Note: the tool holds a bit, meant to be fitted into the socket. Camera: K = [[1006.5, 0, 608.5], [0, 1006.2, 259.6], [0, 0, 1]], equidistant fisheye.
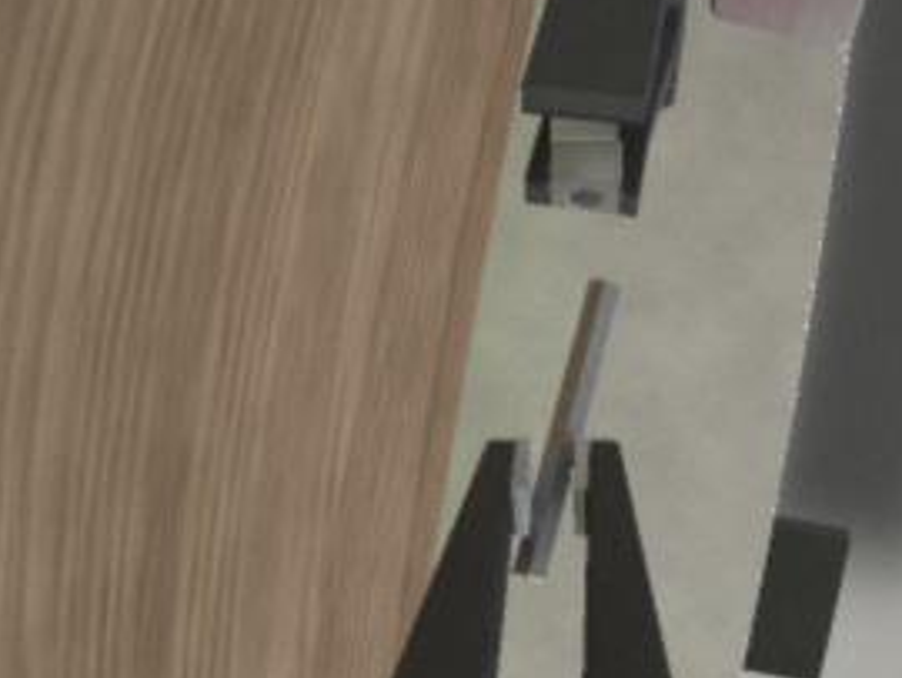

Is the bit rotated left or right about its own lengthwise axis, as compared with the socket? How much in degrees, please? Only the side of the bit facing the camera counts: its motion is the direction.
Unclear from this view: probably between 0° and 42° right. I'd look again from closer, or from another side.
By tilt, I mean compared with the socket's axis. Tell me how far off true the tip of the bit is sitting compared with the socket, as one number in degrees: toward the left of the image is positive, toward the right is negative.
-14°
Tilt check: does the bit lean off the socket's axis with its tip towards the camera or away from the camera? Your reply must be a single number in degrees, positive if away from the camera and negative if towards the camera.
-7
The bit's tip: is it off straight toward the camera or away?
Toward, by 7°.
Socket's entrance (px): (585, 199)
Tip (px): (604, 284)
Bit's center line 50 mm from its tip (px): (535, 547)
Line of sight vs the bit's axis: 71°
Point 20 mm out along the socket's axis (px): (583, 292)
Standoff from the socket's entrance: 18.4 mm
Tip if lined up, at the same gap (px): (584, 285)
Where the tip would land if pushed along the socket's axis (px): (604, 199)
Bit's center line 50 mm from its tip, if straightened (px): (604, 551)
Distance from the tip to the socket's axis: 3.8 mm
